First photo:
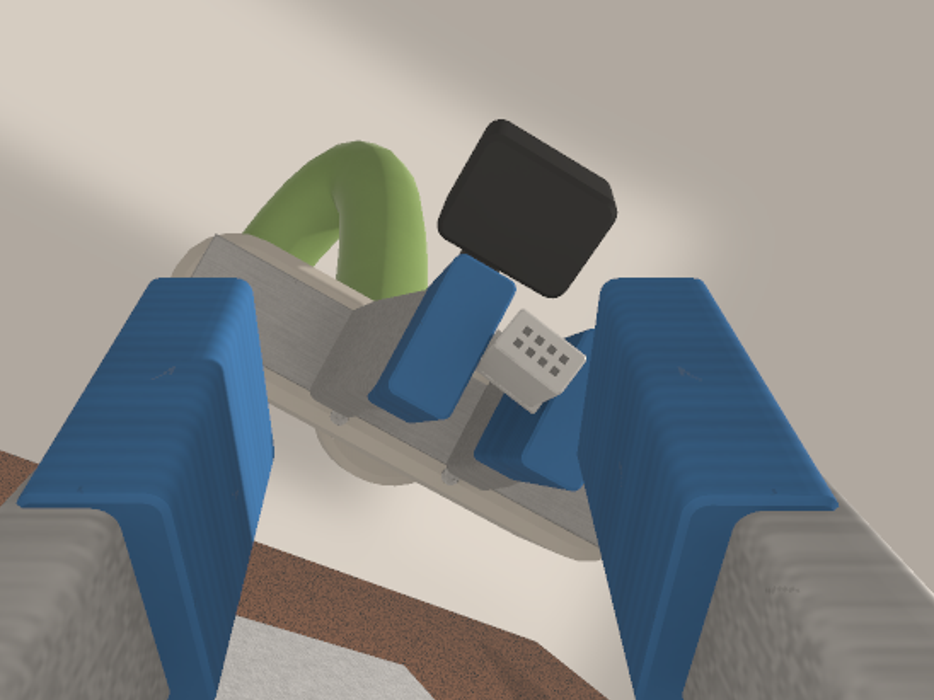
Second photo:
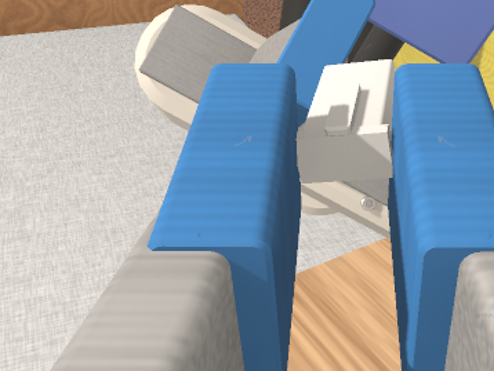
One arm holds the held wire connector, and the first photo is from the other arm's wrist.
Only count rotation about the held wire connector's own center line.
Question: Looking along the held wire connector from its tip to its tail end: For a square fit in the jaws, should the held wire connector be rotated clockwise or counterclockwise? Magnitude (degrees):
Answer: counterclockwise, 10°
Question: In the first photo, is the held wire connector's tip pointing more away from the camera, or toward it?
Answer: toward
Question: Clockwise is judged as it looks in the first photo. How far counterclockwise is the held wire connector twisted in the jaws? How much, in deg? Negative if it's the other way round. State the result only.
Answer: -10
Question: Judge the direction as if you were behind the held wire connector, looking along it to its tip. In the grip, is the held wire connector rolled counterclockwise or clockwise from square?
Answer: counterclockwise
